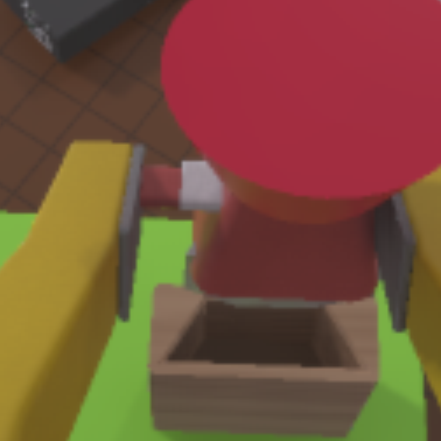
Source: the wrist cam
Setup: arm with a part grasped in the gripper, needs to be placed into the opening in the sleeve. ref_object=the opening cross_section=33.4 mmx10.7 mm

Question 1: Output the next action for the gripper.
It's lined up and straight, so guide it straight in.

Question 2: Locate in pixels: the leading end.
(272, 297)

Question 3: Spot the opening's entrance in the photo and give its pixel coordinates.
(264, 332)

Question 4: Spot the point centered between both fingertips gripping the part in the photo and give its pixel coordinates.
(260, 191)

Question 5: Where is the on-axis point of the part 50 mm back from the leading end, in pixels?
(302, 159)

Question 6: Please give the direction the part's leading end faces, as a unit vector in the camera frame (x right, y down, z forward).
[-0.05, 0.57, 0.82]

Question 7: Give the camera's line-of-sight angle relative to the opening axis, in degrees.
17 degrees

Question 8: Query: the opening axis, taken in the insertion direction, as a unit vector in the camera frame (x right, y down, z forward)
[-0.05, 0.57, 0.82]

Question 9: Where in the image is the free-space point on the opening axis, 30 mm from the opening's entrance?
(278, 270)

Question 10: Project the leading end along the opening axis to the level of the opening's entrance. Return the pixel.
(264, 332)

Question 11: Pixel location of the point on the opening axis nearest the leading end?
(272, 297)
